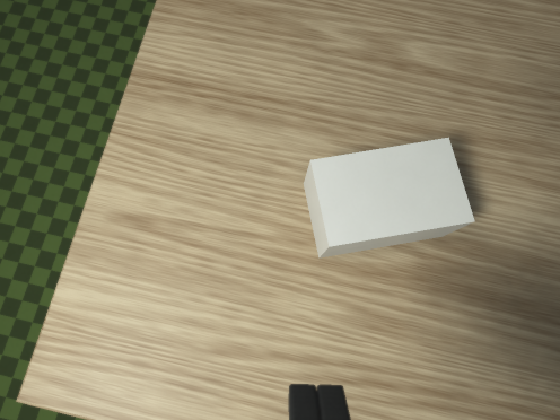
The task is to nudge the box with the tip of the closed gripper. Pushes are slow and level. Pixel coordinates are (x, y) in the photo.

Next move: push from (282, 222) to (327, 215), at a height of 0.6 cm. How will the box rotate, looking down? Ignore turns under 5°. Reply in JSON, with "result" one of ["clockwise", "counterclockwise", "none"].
{"result": "none"}
